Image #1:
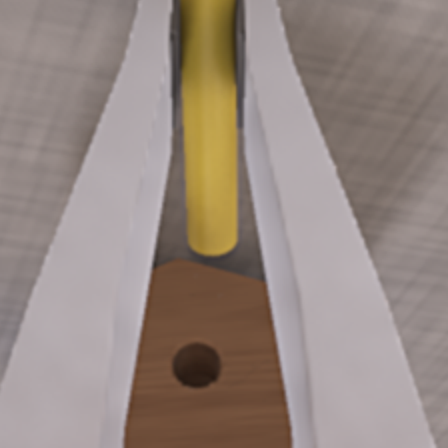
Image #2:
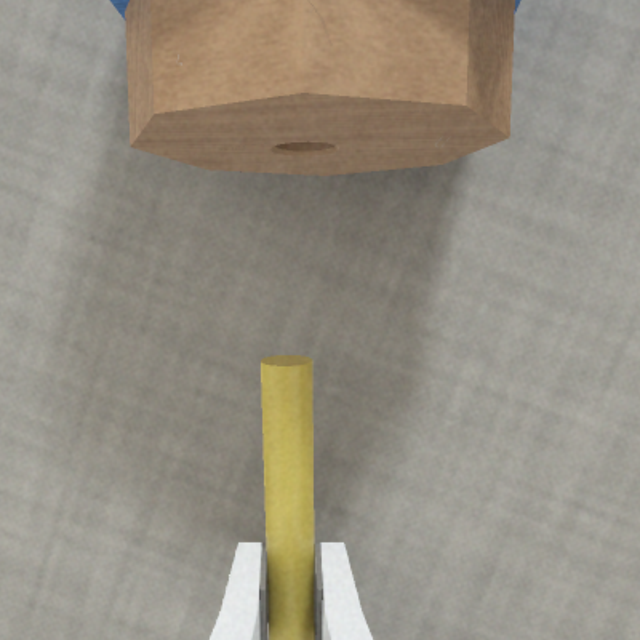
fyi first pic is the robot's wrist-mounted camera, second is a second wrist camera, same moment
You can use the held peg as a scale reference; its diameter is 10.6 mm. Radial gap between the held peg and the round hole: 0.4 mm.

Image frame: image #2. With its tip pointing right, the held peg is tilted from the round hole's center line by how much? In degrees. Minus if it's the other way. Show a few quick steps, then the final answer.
Tip at [286, 360]
50 mm back along its center line: [291, 582]
If it were straight, that would be at [288, 598]
The difference has a component of 2.5 px right
At about 4.57 px/mm, that's 2.5 / 4.57 = 0.5 mm
Its back end leans asin(0.5 / 50) = 1° that way, so its tip points left
So: -1
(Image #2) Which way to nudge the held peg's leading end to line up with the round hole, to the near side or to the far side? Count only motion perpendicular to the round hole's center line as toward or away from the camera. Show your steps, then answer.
Image #2: tip at [286, 360], round hole at [305, 149]
Image #1: tip at [212, 237], round hole at [196, 363]
Let g be the gap along the axis, d the offset away from image #2's camera, and s the offset to the right in image #2
s ≈ -3.8 mm
In image #2 it looks 39.6 mm out along the axis: 0.98 g + 0.19 d = 39.6
In image #1 it looks 25.1 mm out along the axis: 0.49 g + 0.87 d + 0.02 s = 25.1
Solving: g = 39.1 mm, d = 6.9 mm
So: near side
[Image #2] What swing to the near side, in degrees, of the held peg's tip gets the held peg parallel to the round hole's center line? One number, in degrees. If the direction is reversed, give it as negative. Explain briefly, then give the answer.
If it were straight, the held peg would be seen about 91° from end-on
It's seen about 102° from end-on
Its back end leans 102 - 91 = 11° to the far side, so its tip points to the near side
So: -11
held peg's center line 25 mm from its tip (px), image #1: [210, 145]
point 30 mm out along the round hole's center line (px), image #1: [194, 290]
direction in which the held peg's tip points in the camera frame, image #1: [0.02, 0.87, 0.50]
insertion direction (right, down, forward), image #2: [-0.01, -0.98, -0.20]
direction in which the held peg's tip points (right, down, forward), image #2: [-0.02, -0.92, -0.39]
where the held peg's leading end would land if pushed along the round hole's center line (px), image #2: [285, 156]
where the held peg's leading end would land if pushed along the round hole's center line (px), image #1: [212, 335]
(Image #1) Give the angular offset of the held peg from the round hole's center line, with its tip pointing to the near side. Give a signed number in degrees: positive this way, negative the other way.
11
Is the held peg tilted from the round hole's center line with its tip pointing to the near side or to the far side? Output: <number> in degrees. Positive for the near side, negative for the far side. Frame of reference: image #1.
11
